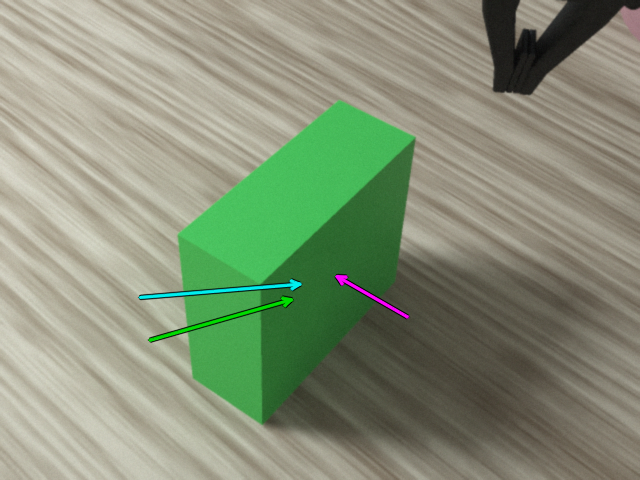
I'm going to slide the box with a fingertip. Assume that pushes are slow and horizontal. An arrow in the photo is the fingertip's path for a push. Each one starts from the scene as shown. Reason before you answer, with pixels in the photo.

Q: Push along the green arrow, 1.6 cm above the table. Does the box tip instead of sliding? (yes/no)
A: Center of mass: (301, 261)
Path: (150, 340) to (291, 299)
The push is 1.6 cm up, and the edge of the base is 1.7 cm past the center of mass.
Tipping takes table friction over about 1.1, and most tables have less.
Answer: no

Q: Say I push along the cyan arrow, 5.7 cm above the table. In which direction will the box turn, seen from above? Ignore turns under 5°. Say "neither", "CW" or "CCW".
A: Center of mass: (301, 261)
Path: (140, 297) to (299, 284)
Looking along the push, its line passes 3.0 cm right of the center of mass.
Pushing on the right turns it counterclockwise.
Answer: CCW
